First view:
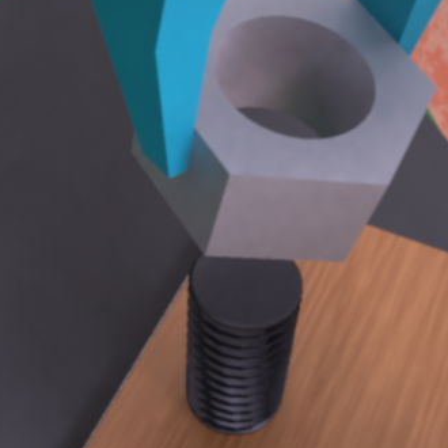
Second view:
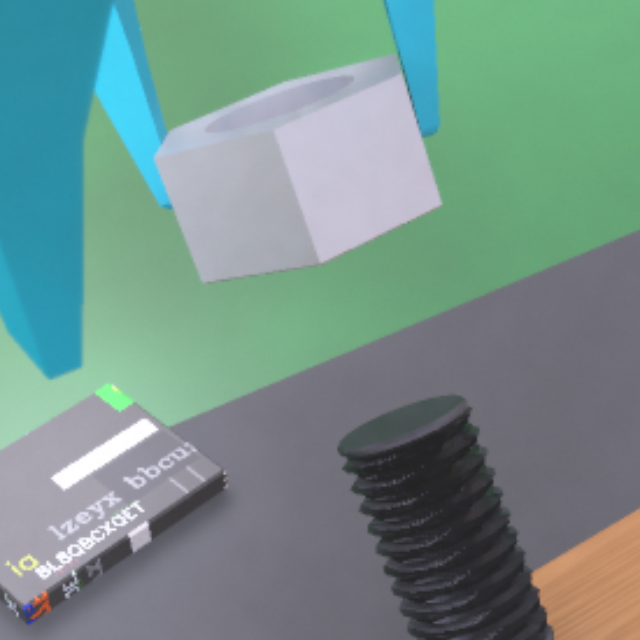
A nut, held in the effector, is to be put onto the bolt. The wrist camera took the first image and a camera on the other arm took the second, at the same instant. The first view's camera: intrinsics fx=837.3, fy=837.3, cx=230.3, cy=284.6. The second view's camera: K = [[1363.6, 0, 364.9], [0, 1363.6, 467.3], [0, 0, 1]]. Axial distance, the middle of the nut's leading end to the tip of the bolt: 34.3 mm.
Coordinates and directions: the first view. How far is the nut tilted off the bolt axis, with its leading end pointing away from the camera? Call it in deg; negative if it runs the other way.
+6
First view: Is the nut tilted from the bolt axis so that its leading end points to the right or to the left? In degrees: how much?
Left, 9 deg
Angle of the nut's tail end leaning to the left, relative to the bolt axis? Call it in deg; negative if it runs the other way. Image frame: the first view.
-9
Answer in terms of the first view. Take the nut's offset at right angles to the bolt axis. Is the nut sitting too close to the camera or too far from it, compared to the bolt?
Too close
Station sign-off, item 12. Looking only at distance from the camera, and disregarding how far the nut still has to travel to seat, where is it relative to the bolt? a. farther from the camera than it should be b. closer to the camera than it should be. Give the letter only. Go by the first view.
b
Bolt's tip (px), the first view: x=246, y=279
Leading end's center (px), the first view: x=264, y=162
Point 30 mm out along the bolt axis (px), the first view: x=257, y=172
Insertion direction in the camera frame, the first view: [-0.05, 0.61, 0.79]
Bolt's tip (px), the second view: x=400, y=420
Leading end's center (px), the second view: x=322, y=227
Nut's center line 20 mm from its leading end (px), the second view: x=279, y=106
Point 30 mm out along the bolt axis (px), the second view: x=334, y=250
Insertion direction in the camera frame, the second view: [0.36, 0.91, 0.22]
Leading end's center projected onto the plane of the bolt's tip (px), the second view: x=397, y=424
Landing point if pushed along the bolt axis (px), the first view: x=250, y=287
